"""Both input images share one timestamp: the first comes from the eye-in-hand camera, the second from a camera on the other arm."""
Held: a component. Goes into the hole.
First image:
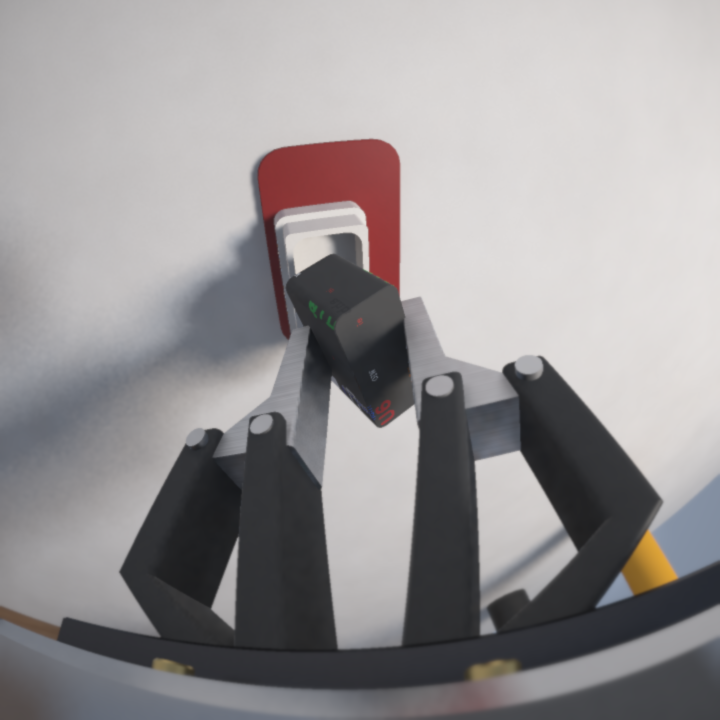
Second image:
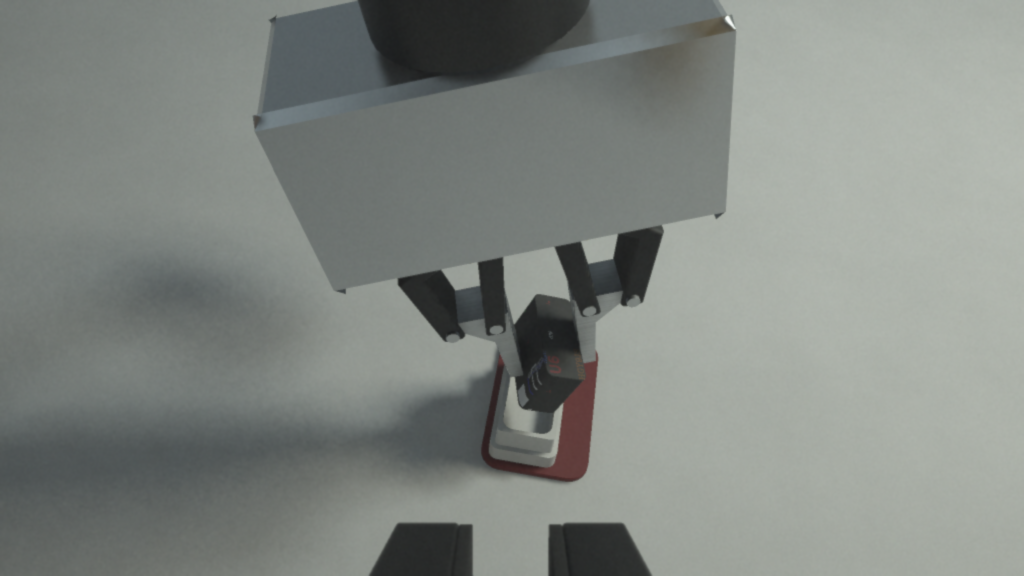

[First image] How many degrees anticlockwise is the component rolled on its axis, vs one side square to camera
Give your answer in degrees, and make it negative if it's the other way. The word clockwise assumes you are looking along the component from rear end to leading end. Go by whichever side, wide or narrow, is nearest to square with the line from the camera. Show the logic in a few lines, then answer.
Across its leading end, its midline runs from [309, 338] to [357, 306]
Square to the camera, that would run from [314, 345] to [352, 298]
So it's rolled about 22° clockwise
Final answer: -22
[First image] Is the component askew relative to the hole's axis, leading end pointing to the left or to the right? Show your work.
Leading end at [333, 321]
20 mm back along its center line: [376, 356]
If it were straight, that would be at [350, 367]
The difference has a component of 28.3 px to the right
At about 4.36 px/mm, that's 28.3 / 4.36 = 6.5 mm
Its rear end leans asin(6.5 / 20) = 19° that way, so its leading end points to the left
Final answer: Left
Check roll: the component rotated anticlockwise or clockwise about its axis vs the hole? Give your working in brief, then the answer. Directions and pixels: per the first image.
Across its leading end, its midline runs from [309, 338] to [357, 306]
Matched to the hole, that would run from [307, 331] to [359, 312]
So it's rolled about 16° anticlockwise
Final answer: Anticlockwise
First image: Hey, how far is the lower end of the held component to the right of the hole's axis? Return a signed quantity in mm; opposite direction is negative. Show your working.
Leading end at [333, 321], hole at [332, 298]
Gap along the axis ≈ 12.3 mm
Pushed straight in, it lands at [326, 300]
Its miss has a component of 6.4 px to the left
Scale that way ≈ 3.44 px/mm
Offset = 6.4 / 3.44 = 1.9 mm
Final answer: -1.9
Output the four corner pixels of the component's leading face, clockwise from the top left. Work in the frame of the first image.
[281, 282], [336, 249], [375, 353], [331, 383]
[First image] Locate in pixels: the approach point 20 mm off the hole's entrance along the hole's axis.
[346, 335]
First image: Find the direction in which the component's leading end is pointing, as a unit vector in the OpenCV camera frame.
[-0.54, -0.47, 0.70]
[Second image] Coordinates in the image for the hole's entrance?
[533, 388]
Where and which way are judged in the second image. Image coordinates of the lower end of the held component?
[531, 370]
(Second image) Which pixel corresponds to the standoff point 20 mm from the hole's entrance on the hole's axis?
[538, 359]
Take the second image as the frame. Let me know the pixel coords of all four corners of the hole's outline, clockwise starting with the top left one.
[516, 345], [562, 353], [551, 435], [501, 427]
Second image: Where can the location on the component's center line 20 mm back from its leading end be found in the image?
[554, 341]
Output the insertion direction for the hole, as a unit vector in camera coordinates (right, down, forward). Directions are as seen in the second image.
[-0.09, 0.66, 0.75]
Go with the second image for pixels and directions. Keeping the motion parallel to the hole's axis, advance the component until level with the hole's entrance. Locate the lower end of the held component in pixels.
[528, 388]
